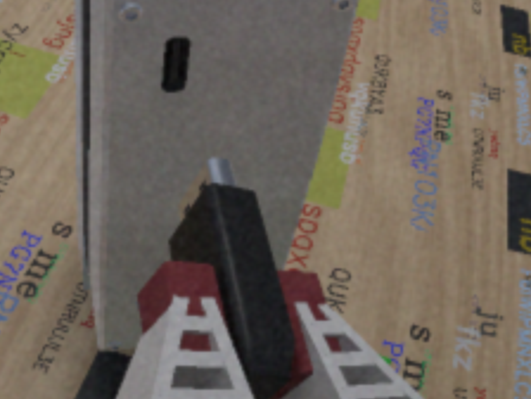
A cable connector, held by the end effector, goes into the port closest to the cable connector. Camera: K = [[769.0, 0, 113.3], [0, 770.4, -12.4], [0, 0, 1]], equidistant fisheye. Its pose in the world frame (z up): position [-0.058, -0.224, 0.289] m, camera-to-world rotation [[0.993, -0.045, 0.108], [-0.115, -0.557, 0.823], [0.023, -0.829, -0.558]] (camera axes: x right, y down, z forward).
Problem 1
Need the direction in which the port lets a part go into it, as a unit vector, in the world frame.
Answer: [0.00, 1.00, 0.00]

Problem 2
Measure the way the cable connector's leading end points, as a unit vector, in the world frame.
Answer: [0.04, 1.00, -0.03]

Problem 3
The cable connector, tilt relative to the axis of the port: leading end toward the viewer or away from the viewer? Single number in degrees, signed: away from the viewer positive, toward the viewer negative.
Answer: 2

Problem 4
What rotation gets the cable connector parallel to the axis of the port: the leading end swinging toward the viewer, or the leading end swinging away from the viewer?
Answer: toward

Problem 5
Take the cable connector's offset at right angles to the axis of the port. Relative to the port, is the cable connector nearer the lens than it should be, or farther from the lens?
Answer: Farther

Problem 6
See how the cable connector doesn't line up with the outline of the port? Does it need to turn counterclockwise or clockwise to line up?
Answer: counterclockwise

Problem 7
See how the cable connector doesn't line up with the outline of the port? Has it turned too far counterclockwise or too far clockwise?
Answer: clockwise

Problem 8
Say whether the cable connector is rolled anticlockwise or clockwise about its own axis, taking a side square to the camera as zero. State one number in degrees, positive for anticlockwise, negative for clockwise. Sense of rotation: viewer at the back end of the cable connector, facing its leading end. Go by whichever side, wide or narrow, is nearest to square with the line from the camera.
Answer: -34

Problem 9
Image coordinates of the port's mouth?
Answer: [175, 65]

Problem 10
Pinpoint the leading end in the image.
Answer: [204, 185]

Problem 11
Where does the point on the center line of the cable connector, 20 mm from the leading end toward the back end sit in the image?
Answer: [221, 264]

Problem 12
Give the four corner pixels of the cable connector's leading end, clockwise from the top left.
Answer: [209, 154], [234, 160], [199, 213], [174, 209]

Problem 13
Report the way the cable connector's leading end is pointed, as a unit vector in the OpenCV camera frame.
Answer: [-0.07, -0.53, 0.84]

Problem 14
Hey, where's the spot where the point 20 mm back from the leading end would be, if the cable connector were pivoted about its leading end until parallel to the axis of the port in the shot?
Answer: [225, 266]

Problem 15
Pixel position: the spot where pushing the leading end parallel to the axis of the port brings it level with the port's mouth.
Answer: [173, 70]
